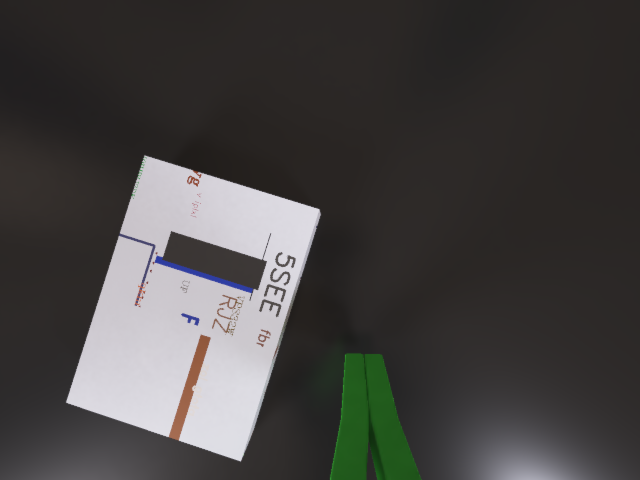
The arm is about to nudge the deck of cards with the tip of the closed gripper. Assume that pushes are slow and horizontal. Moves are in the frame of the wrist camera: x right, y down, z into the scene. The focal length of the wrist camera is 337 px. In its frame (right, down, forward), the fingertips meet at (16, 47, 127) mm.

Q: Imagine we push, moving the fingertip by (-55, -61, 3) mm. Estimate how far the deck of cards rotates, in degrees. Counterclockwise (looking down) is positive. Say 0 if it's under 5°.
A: 40

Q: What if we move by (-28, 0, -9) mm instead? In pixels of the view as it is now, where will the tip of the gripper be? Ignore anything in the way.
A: (286, 374)

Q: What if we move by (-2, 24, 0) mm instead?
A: (356, 429)
